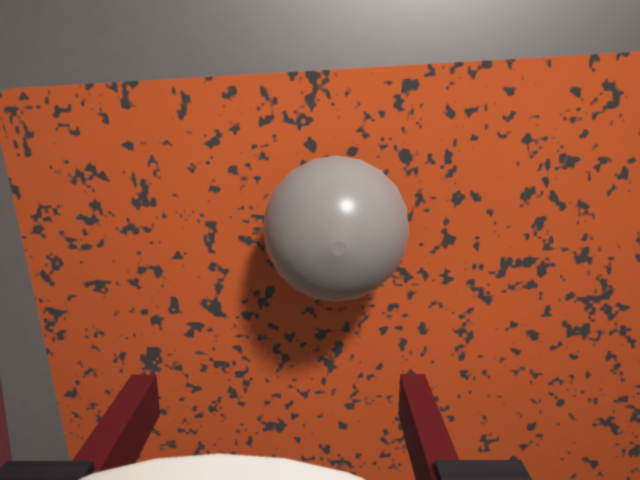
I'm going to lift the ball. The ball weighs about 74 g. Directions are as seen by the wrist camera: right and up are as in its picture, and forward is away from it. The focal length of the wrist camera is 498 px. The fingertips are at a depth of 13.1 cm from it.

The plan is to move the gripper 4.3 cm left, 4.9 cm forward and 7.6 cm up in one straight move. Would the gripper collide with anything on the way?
No

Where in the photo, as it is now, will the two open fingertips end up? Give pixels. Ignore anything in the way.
(83, 140) and (257, 141)

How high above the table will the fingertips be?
5.5 cm
